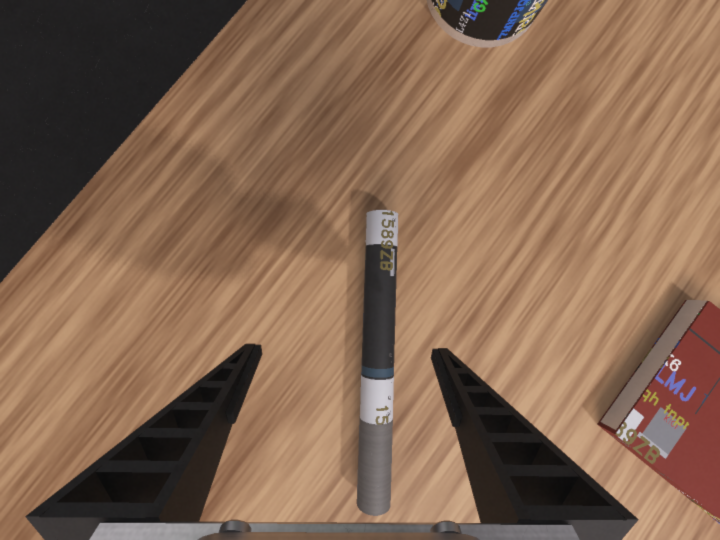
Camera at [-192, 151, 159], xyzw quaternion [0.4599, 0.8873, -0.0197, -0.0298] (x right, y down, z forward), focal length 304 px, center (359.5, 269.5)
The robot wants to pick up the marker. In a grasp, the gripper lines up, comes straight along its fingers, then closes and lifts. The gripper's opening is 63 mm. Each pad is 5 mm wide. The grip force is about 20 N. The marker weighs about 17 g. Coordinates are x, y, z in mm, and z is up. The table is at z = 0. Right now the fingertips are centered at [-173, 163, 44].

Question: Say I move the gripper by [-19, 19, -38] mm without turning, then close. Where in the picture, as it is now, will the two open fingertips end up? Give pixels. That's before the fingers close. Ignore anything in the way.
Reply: [337, 323] and [462, 326]

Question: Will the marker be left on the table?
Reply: No.
